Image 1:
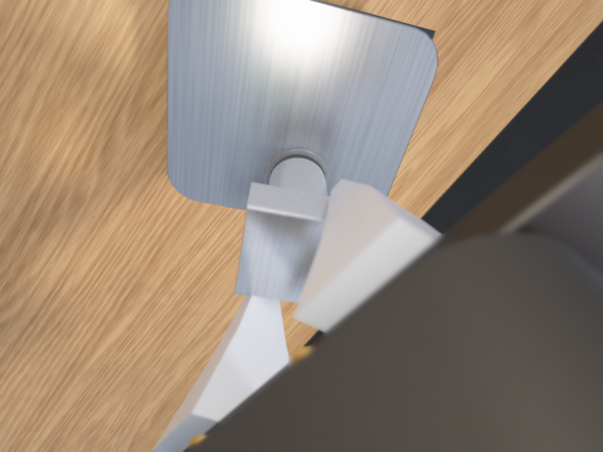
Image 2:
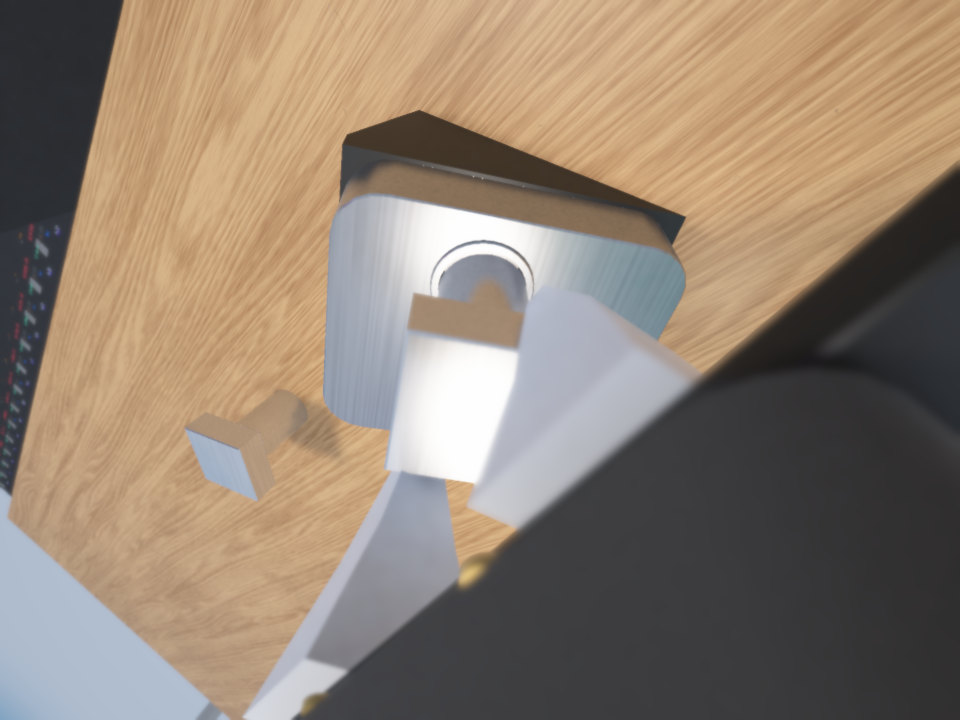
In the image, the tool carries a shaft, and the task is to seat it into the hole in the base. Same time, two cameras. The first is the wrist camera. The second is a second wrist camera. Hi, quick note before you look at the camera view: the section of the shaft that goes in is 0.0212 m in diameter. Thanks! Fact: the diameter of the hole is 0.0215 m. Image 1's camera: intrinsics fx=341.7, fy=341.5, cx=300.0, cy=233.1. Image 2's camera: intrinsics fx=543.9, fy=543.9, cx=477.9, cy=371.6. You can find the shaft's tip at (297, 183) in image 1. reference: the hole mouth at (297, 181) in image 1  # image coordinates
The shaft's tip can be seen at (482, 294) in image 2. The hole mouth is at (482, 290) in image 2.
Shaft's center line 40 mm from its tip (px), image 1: (297, 252)
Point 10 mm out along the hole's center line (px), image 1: (297, 192)
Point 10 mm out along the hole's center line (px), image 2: (483, 314)
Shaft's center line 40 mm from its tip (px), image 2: (485, 404)
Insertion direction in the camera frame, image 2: [-0.02, -0.67, 0.74]
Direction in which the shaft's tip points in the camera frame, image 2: [-0.01, -0.61, 0.79]
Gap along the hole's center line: 2.0 mm
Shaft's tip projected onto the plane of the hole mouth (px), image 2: (482, 289)
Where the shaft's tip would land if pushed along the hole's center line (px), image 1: (297, 181)

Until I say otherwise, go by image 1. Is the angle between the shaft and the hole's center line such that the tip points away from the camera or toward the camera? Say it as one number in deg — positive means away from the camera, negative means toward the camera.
-4

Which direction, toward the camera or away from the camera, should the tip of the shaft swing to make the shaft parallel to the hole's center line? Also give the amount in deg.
Away, 4°

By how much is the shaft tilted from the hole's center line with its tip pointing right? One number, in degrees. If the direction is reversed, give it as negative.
-1
